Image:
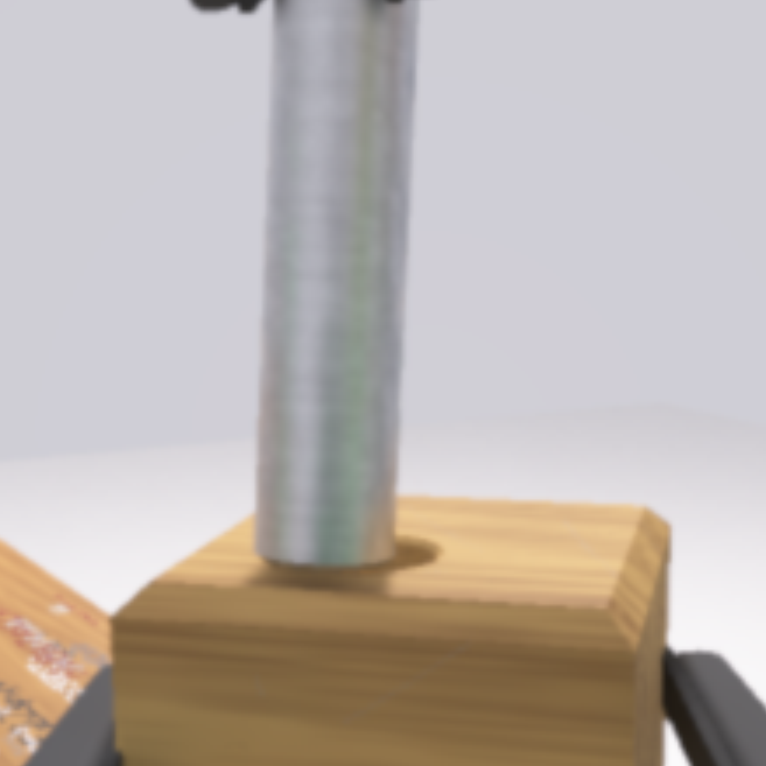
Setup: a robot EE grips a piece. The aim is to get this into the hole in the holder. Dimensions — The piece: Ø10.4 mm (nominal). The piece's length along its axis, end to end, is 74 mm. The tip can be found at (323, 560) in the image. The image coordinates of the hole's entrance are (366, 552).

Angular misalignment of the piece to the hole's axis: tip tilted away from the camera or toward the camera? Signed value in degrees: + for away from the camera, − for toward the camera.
-5
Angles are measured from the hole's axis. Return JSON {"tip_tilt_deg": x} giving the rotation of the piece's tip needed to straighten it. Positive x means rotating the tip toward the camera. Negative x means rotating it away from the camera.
{"tip_tilt_deg": -5}
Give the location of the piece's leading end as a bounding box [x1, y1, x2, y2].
[261, 550, 385, 571]
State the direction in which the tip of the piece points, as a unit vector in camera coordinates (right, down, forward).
[-0.05, 0.99, 0.10]
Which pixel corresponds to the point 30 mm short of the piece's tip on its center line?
(340, 145)
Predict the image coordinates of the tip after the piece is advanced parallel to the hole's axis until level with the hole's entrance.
(324, 568)
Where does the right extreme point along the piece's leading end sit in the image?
(385, 562)
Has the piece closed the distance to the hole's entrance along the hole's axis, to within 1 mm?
Yes
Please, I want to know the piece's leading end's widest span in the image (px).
123 px
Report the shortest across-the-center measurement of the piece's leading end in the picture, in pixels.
22 px
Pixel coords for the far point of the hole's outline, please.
(364, 534)
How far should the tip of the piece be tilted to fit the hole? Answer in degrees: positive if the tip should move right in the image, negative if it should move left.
+3°
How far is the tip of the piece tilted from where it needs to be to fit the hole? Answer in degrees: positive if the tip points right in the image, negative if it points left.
-3°
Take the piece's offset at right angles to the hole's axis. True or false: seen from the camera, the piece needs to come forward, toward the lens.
False
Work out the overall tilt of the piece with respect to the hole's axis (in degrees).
6°
